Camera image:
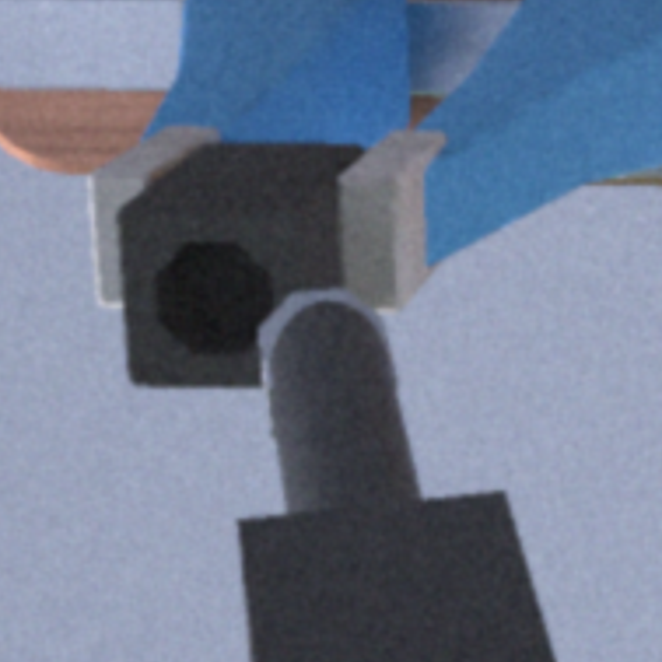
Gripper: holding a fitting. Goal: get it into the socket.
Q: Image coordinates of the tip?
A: (321, 341)

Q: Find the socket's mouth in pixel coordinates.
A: (214, 299)

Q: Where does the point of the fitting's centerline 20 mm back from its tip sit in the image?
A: (354, 507)

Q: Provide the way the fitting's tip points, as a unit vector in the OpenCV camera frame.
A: [-0.24, -0.49, 0.83]

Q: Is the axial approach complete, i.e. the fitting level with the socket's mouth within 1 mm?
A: No

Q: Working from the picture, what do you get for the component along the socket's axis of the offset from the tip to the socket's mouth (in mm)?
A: 13.1

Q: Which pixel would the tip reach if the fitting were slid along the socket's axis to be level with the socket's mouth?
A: (358, 292)

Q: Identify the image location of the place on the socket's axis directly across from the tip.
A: (166, 349)

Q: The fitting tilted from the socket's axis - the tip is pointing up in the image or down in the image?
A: Up

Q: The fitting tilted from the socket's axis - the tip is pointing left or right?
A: Left

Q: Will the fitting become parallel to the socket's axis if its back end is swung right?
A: No

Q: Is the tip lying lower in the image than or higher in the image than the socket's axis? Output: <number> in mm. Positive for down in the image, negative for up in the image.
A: -0.6

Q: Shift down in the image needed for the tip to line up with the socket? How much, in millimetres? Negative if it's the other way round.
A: 0.6
